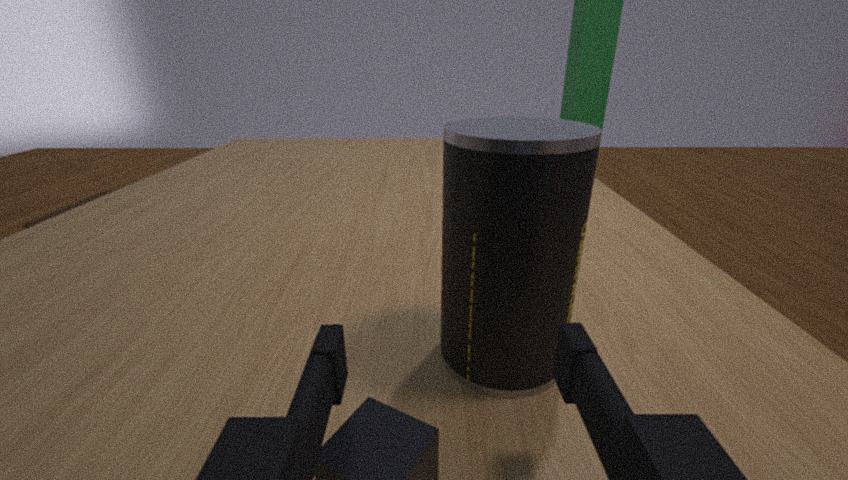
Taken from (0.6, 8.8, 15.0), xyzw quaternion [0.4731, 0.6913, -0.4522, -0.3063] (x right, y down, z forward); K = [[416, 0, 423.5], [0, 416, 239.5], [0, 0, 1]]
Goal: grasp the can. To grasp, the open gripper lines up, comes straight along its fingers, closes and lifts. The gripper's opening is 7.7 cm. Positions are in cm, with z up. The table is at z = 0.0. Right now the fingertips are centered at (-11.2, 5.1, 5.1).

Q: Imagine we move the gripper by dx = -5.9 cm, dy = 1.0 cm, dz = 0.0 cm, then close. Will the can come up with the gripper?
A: Yes

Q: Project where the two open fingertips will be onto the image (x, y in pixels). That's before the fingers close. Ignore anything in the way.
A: (429, 280) and (589, 279)

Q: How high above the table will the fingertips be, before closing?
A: 5.1 cm
